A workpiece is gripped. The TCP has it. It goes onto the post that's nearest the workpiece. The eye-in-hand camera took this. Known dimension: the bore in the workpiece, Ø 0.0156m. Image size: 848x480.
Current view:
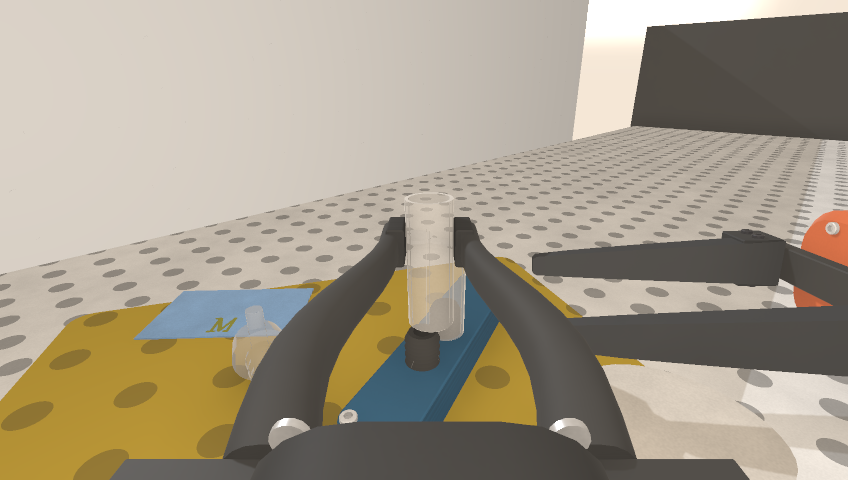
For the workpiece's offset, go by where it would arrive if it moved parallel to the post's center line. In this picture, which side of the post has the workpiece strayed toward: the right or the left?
It has strayed toward the right.
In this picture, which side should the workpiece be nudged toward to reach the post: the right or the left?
It should be nudged toward the left.
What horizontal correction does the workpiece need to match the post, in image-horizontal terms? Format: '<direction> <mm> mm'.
left 3.7 mm
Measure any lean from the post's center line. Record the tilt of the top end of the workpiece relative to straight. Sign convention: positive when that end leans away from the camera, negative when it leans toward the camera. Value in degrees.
2°
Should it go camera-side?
No.
